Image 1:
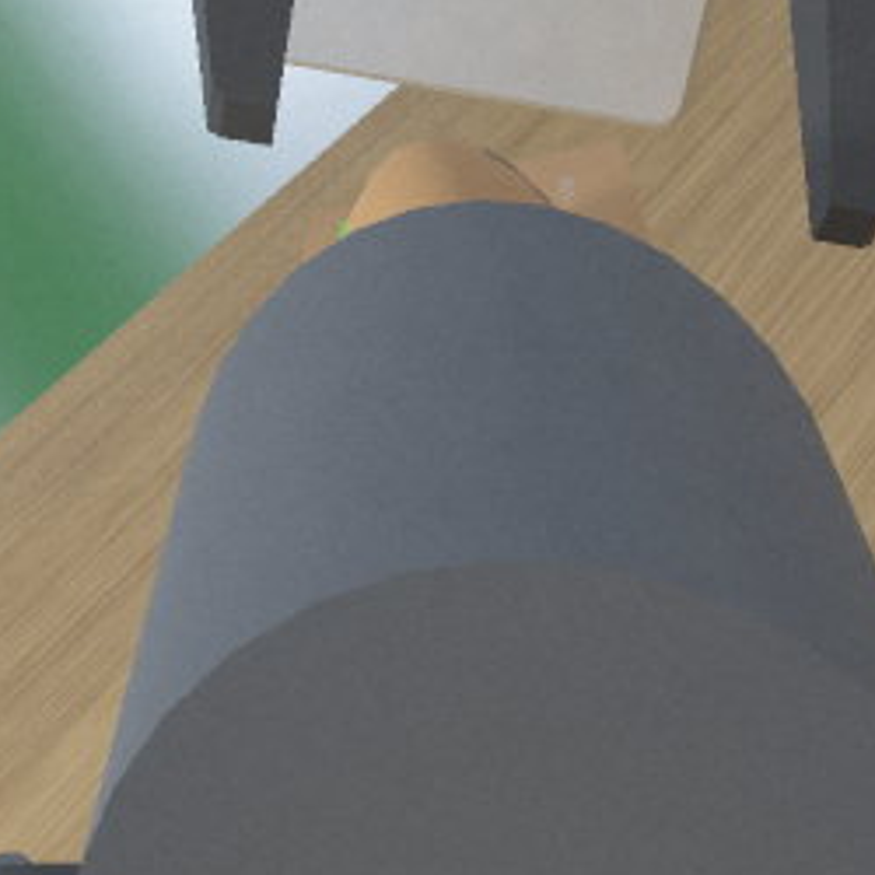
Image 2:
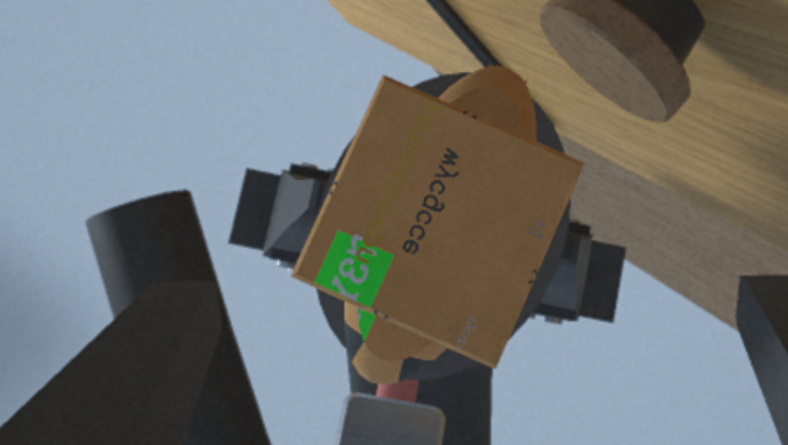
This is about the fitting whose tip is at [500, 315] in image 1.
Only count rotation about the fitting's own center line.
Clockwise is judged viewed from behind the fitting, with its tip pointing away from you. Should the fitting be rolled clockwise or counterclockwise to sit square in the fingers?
clockwise
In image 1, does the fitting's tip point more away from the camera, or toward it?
away
